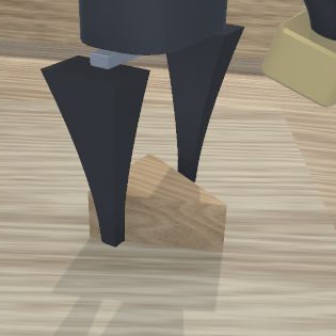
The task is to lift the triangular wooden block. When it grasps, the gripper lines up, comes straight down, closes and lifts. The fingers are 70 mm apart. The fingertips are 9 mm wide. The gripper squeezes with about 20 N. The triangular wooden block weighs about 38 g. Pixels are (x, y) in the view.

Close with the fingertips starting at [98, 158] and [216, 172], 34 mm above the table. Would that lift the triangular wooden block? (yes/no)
no
